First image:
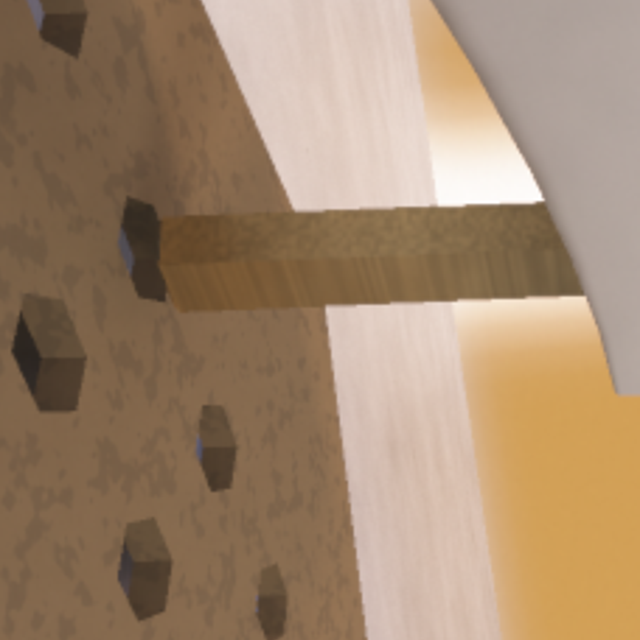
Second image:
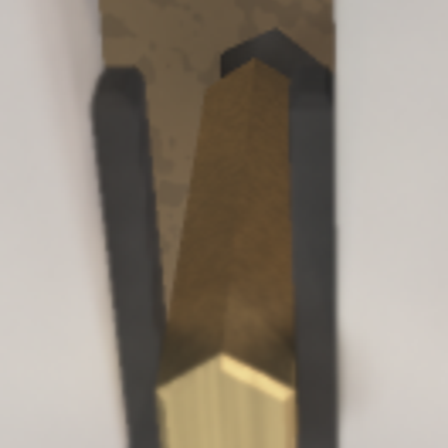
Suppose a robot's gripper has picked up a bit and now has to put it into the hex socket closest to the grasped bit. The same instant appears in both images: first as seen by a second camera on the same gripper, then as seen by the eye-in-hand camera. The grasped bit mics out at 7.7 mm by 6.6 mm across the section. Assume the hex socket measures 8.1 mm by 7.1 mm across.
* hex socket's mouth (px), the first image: [146, 250]
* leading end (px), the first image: [177, 265]
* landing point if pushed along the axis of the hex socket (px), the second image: [258, 103]
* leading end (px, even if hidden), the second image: [257, 116]
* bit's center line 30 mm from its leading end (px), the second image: [235, 333]

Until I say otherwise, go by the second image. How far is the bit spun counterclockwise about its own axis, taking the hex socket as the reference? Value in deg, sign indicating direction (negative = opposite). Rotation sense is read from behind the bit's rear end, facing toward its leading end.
7

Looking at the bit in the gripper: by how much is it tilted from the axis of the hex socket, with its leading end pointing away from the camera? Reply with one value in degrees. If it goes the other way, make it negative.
1

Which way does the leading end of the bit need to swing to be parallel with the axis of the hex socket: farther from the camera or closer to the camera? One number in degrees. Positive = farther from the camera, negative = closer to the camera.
-1
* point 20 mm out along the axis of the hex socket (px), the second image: [258, 226]
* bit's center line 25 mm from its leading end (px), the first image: [518, 251]

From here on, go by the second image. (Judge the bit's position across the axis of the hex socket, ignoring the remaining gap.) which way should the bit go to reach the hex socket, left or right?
right

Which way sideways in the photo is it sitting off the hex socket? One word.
left
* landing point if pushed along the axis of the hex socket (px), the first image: [146, 265]
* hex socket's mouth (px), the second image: [270, 91]

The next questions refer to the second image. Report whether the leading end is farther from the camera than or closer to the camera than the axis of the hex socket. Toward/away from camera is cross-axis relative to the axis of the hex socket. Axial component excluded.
farther
